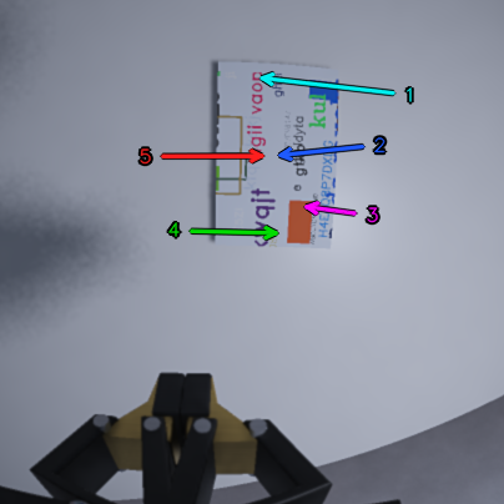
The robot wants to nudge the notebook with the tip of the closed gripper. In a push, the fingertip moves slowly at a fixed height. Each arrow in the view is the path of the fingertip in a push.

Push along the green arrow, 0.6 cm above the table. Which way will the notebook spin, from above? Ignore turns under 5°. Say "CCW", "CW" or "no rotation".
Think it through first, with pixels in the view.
The push goes from [191, 231] to [275, 233].
In the view, it goes mostly right.
The center of mass is at [276, 154].
The push's line passes below the center of mass.
Pushing right, below the center of mass, turns it counterclockwise.
Answer: CCW
